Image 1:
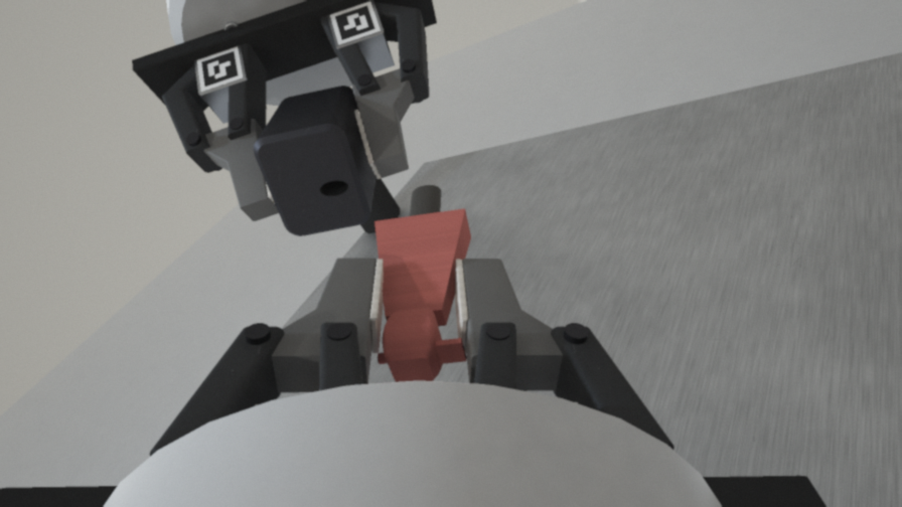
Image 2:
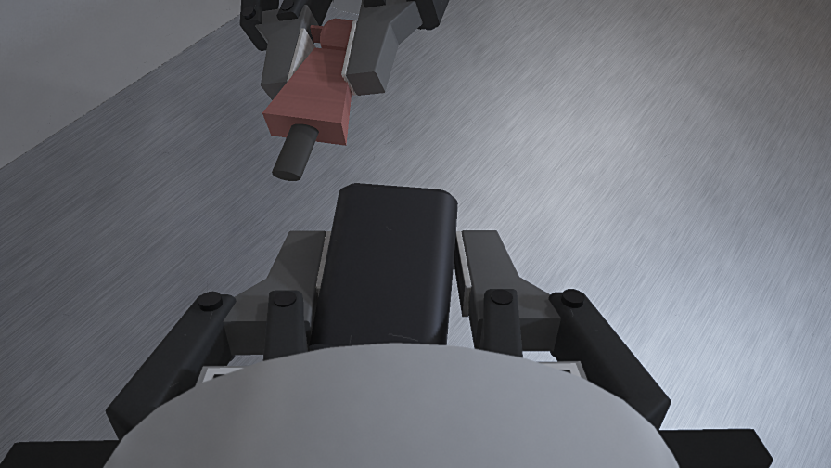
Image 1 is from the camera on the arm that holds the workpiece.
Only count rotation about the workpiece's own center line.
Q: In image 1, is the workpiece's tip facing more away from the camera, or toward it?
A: away
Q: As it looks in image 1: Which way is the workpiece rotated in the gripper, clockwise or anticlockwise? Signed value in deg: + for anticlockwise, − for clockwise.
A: +13
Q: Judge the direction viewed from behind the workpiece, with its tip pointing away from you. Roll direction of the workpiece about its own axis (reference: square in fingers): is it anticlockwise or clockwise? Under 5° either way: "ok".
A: anticlockwise
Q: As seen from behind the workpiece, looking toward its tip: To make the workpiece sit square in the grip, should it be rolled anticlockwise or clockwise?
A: clockwise
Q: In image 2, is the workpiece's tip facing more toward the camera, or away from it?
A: toward
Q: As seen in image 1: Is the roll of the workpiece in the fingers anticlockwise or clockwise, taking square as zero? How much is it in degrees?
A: anticlockwise, 13°
